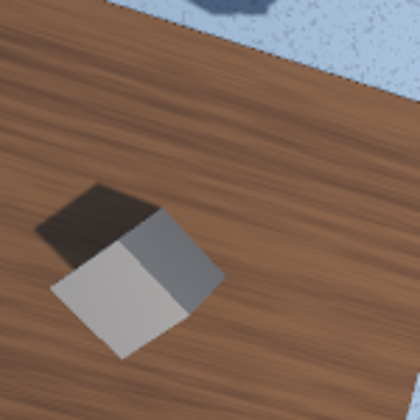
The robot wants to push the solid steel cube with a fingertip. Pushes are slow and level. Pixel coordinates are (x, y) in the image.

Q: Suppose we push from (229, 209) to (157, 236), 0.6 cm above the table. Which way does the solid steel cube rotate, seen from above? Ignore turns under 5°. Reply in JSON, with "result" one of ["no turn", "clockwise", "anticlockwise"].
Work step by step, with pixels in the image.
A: In the image, it goes mostly left.
The center of mass is at (142, 282). Projected to the push's height, it's at (154, 271).
The push's line passes above the center of mass.
Pushing left, above the center of mass, turns it counterclockwise.
Answer: {"result": "anticlockwise"}
